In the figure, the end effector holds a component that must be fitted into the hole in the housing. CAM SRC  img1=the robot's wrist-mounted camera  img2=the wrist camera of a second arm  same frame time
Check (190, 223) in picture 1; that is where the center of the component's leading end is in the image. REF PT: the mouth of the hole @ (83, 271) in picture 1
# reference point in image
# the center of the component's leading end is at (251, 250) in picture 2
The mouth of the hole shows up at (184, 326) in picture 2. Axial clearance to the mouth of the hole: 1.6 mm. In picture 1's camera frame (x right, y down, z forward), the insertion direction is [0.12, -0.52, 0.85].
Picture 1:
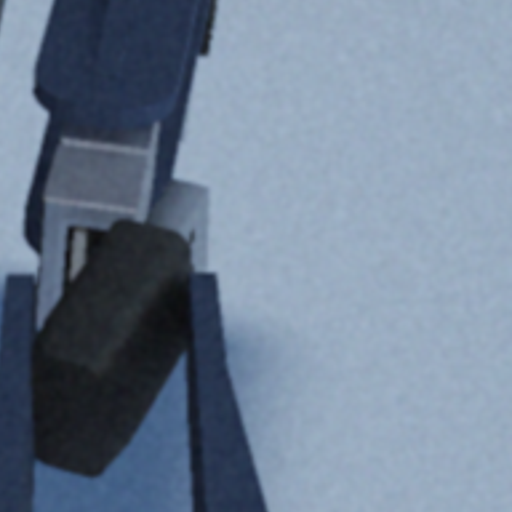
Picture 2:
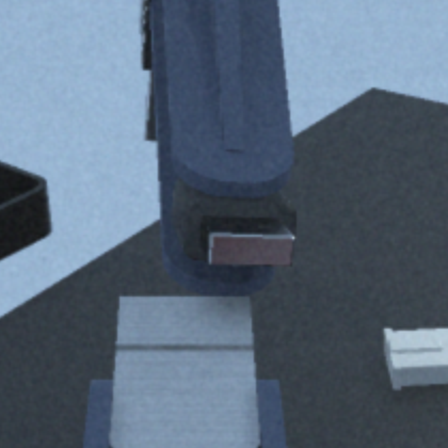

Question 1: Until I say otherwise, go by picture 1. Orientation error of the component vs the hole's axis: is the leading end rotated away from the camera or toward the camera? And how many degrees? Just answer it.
Toward, 7°
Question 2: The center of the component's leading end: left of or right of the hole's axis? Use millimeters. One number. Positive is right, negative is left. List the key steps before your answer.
Leading end at (190, 223), hole at (83, 271)
Gap along the axis ≈ 1.6 mm
Pushed straight in, it lands at (191, 216)
Its miss has a component of 95.8 px right
Scale that way ≈ 8.55 px/mm
Offset = 95.8 / 8.55 = 11.2 mm
=> 11.2
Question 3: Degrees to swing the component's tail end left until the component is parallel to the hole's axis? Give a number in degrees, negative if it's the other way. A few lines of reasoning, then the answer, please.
Leading end at (190, 223)
30 mm back along its center line: (86, 384)
If it were straight, that would be at (167, 379)
The difference has a component of 79.0 px left
At about 9.84 px/mm, that's 79.0 / 9.84 = 8.0 mm
Its tail end leans asin(8.0 / 30) = 15° that way, so its leading end points right
=> -15
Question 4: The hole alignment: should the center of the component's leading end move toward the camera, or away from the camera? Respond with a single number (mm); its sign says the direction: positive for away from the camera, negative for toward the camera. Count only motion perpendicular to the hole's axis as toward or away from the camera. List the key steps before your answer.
Picture 1: leading end at (190, 223), hole at (83, 271)
Picture 2: leading end at (251, 250), hole at (184, 326)
Let g be the gap along the axis, d the offset away from picture 1's camera, and s the offset to the right in picture 1
s ≈ 11.2 mm
In picture 1 it looks -8.0 mm out along the axis: 0.56 g + 0.83 d - 0.04 s = -8.0
In picture 2 it looks 9.5 mm across the axis (right is positive): -1.0 d - 0.07 s = 9.5
Solving: g = 1.8 mm, d = -10.3 mm
=> 10.3
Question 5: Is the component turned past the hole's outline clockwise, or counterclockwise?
counterclockwise
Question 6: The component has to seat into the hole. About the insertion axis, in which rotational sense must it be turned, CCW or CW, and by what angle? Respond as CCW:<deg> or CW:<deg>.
CW:4
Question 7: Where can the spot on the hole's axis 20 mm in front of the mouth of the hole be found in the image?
(60, 370)
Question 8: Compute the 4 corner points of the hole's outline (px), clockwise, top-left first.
(67, 223), (109, 229), (100, 316), (59, 311)
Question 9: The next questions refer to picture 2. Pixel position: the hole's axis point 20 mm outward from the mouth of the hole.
(184, 257)
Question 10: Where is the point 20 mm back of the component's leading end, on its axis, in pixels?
(232, 219)
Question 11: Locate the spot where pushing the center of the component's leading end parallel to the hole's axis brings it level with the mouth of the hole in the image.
(252, 256)
